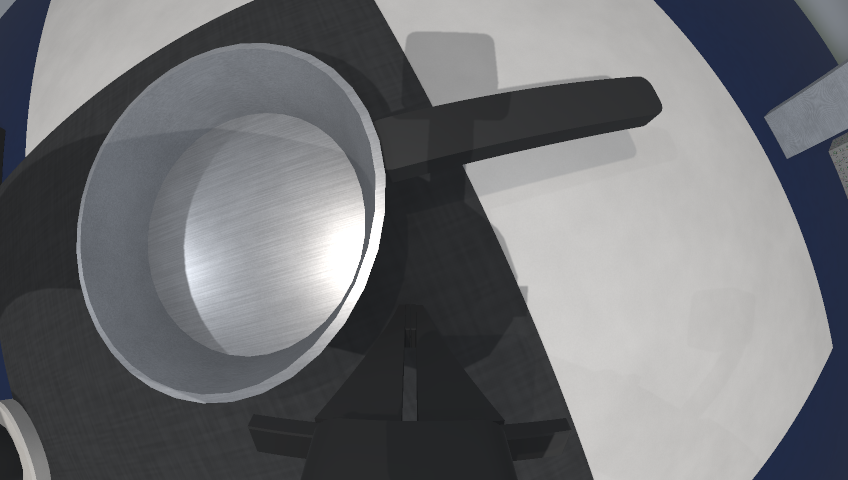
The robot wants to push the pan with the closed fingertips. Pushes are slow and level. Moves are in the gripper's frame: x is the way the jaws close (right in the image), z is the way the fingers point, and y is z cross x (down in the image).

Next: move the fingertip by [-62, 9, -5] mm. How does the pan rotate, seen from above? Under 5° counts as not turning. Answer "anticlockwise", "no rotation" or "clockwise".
clockwise

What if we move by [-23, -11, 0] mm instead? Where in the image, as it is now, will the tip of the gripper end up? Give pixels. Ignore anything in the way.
[358, 289]
